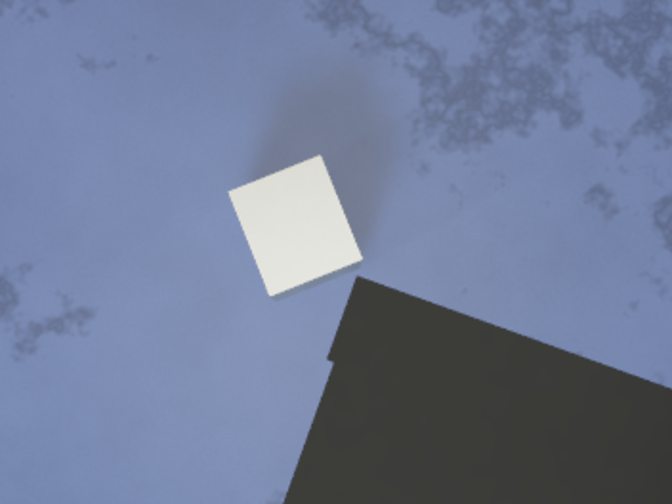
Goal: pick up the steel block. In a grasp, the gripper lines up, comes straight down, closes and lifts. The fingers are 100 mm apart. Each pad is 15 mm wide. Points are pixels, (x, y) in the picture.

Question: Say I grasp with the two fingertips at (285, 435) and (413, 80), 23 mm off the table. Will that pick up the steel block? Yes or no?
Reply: No
